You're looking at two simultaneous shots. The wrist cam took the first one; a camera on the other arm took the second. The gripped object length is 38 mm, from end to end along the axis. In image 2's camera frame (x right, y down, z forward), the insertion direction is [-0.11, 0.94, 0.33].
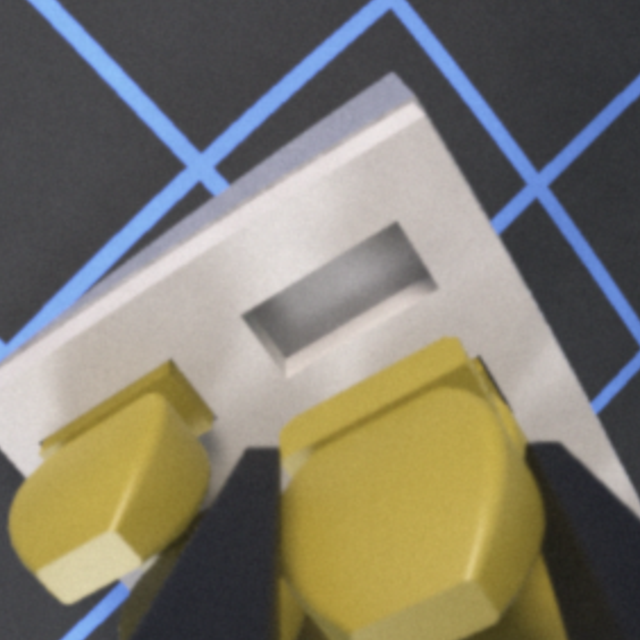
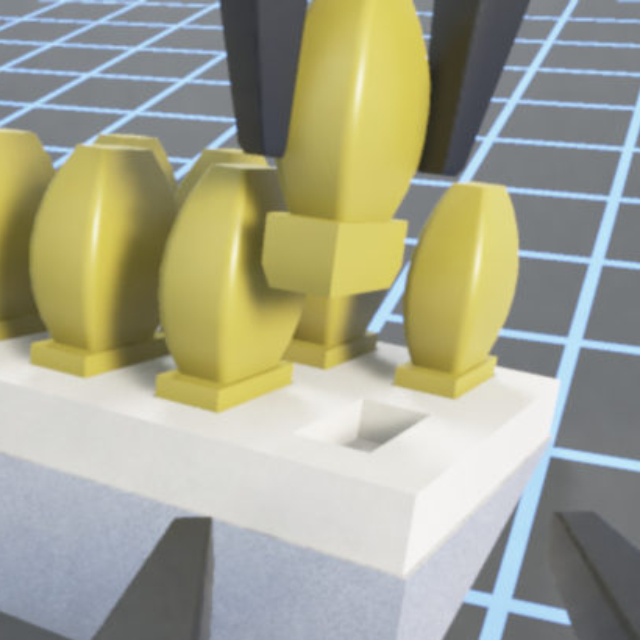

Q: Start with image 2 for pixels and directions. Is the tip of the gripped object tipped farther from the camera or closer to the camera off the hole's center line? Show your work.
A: If it were straight, the gripped object would be seen about 81° from end-on
It's seen about 83° from end-on
Its rear end leans 83 - 81 = 2° farther from the camera, so its tip points closer to the camera
Final answer: closer

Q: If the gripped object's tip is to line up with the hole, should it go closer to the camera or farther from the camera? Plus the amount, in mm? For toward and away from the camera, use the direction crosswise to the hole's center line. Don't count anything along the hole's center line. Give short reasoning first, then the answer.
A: Image 2: tip at [332, 287], hole at [365, 423]
Image 1: tip at [386, 405], hole at [340, 301]
Let g be the gap along the axis, d the offset away from image 2's camera, and s the offset to the right in image 2
s ≈ -7.2 mm
In image 2 it looks 17.7 mm out along the axis: 0.96 g + 0.28 d + 0.01 s = 17.7
In image 1 it looks 3.2 mm across the axis (right is positive): -0.72 d - 0.7 s = 3.2
Solving: g = 17.8 mm, d = 2.6 mm
Final answer: 2.6 mm closer

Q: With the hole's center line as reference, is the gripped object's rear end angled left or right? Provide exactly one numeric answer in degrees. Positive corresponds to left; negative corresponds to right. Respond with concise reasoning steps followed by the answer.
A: Tip at [332, 287]
30 mm back along its center line: [362, 51]
If it were straight, that would be at [363, 51]
The difference has a component of 0.4 px left
At about 7.88 px/mm, that's 0.4 / 7.88 = 0.1 mm
Its rear end leans asin(0.1 / 30) = 0° that way
Final answer: 0

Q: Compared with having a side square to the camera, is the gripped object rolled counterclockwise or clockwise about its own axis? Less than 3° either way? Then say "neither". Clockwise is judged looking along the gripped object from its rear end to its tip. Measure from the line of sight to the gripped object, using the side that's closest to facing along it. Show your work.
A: Across its tip, its midline runs from [303, 282] to [361, 292]
Square to the camera, that would run from [300, 283] to [364, 291]
So it's rolled about 24° clockwise
Final answer: clockwise

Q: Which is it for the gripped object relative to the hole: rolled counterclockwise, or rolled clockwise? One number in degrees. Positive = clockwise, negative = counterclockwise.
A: 1

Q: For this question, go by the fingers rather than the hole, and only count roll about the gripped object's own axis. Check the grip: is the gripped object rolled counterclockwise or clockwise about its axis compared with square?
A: counterclockwise
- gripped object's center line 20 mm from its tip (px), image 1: [403, 503]
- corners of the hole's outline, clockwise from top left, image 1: [240, 315], [397, 220], [439, 288], [286, 378]
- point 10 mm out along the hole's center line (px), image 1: [345, 331]
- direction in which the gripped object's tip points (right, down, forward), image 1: [0.00, -0.48, 0.88]
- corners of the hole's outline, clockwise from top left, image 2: [292, 433], [362, 398], [431, 414], [369, 453]
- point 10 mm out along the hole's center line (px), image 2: [376, 353]
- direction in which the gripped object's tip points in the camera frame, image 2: [-0.11, 0.95, 0.30]
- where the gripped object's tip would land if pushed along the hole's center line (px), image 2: [316, 411]
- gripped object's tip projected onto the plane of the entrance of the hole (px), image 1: [372, 344]
